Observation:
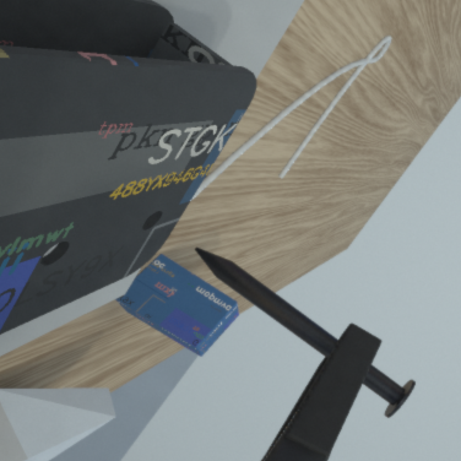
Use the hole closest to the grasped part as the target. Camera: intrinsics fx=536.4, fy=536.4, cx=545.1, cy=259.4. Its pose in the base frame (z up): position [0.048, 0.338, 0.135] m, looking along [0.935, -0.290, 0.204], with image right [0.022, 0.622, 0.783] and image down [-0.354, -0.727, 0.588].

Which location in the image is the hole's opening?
(152, 220)
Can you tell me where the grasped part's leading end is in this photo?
(195, 248)
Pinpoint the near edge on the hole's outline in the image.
(148, 217)
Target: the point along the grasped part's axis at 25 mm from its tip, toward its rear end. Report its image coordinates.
(279, 309)
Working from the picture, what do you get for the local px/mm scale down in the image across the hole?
4.3
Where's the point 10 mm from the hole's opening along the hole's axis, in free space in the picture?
(189, 244)
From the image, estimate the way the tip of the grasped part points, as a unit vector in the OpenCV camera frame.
[-0.73, -0.64, -0.24]
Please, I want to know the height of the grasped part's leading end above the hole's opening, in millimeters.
11.7
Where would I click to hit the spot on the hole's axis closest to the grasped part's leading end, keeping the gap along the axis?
(195, 248)
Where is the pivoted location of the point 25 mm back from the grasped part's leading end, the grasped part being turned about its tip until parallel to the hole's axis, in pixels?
(282, 304)
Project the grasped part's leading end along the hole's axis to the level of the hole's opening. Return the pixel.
(152, 220)
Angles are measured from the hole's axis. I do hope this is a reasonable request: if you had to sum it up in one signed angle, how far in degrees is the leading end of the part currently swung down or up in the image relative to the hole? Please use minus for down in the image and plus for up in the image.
+3°
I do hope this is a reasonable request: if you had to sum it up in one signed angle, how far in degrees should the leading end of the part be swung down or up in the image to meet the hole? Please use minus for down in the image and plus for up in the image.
-3°
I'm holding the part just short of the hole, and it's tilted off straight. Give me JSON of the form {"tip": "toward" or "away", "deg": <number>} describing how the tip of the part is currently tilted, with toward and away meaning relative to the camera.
{"tip": "toward", "deg": 4}
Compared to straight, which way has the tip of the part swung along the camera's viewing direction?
Toward the camera
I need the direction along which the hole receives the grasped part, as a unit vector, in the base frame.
[0.00, 0.00, -1.00]
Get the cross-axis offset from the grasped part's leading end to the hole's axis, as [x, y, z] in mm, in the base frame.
[0.0, 0.0, 0.0]
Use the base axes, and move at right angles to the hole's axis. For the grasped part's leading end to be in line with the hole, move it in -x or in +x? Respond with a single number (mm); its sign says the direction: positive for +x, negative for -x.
0.0
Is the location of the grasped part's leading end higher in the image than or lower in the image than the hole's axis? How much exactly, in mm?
0.0 mm
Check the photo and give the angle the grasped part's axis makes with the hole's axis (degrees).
5
